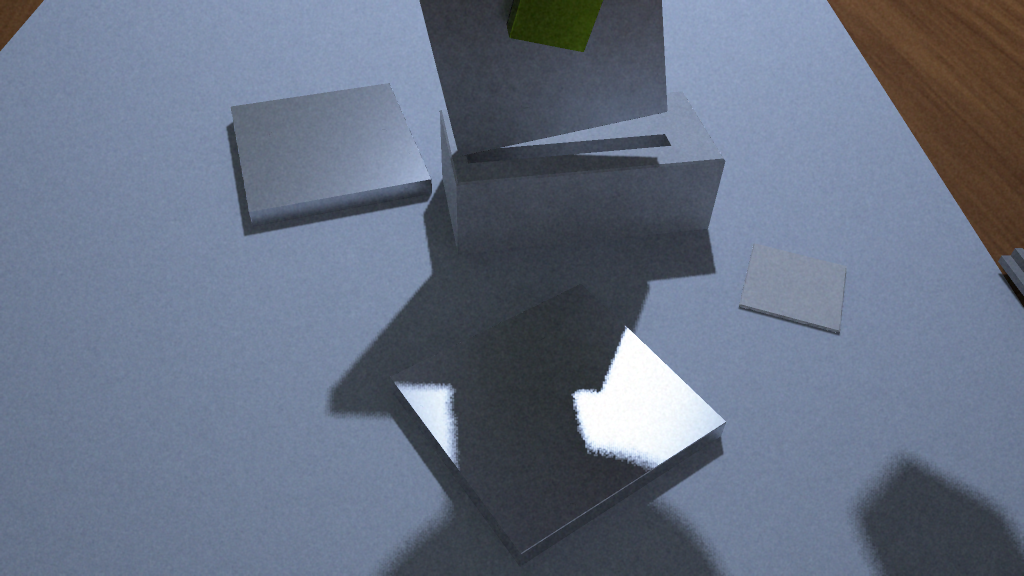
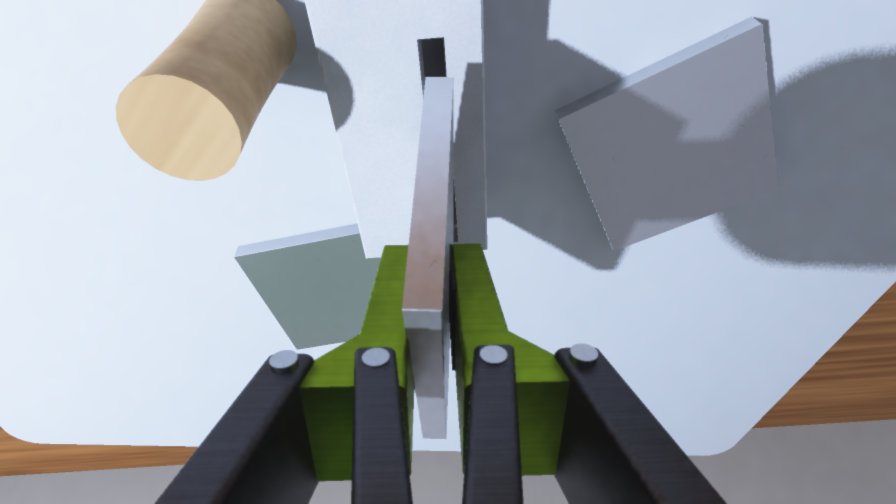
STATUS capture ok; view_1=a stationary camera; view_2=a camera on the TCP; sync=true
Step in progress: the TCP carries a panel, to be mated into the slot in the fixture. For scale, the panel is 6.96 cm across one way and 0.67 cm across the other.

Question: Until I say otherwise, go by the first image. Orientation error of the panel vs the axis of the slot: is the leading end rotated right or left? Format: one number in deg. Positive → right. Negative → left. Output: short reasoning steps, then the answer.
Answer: Leading end at (561, 129)
20 mm back along its center line: (553, 74)
If it were straight, that would be at (565, 75)
The difference has a component of 12.8 px left
At about 3.19 px/mm, that's 12.8 / 3.19 = 4.0 mm
Its back end leans asin(4.0 / 20) = 12° that way, so its leading end points right
=> 12
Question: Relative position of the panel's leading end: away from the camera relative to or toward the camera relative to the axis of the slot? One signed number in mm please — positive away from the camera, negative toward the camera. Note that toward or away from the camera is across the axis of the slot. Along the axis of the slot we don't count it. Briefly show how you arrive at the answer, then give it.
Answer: The first image: leading end at (561, 129), slot at (569, 148)
The second image: leading end at (441, 179), slot at (440, 155)
Let g be the gap along the axis, d the offset away from the first image's camera, and s the offset to the right in the first image
s ≈ -3.2 mm
In the first image it looks 5.9 mm out along the axis: 0.82 g + 0.57 d = 5.9
In the second image it looks 0.1 mm across the axis (right is positive): -0.97 d + 0.24 s = 0.1
Solving: g = 7.8 mm, d = -0.9 mm
=> -0.9
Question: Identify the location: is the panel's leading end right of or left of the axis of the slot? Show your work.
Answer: Leading end at (561, 129), slot at (569, 148)
Gap along the axis ≈ 7.8 mm
Pushed straight in, it lands at (559, 149)
Its miss has a component of 9.5 px left
Scale that way ≈ 2.97 px/mm
Offset = 9.5 / 2.97 = 3.2 mm
=> left
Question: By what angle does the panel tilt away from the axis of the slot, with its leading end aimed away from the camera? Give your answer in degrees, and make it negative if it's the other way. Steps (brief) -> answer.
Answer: Leading end at (561, 129)
20 mm back along its center line: (553, 74)
If it were straight, that would be at (565, 75)
The difference has a component of 0.9 px away from the camera
At about 1.65 px/mm, that's 0.9 / 1.65 = 0.5 mm
Its back end leans asin(0.5 / 20) = 1° that way, so its leading end points toward the camera
=> -1
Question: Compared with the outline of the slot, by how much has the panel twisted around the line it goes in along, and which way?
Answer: Clockwise, 3°.
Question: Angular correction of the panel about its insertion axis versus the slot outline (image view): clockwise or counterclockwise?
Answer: counterclockwise
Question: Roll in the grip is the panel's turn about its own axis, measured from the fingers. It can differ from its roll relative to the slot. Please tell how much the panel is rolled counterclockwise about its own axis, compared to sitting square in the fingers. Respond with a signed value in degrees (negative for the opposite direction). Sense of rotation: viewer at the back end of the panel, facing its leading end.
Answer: 1
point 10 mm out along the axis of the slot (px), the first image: (571, 123)
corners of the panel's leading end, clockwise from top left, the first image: (457, 146), (662, 102), (667, 112), (459, 156)
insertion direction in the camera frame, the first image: [-0.03, 0.71, 0.70]
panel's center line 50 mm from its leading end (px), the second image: (433, 328)
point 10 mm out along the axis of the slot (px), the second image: (441, 174)
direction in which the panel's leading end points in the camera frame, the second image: [0.04, -0.80, 0.59]
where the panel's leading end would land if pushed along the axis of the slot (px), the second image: (441, 165)
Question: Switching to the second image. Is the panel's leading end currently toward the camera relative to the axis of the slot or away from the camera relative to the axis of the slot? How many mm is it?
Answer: away, 3.3 mm
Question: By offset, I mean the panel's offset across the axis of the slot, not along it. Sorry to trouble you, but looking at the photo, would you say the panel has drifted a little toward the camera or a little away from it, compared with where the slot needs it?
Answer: away
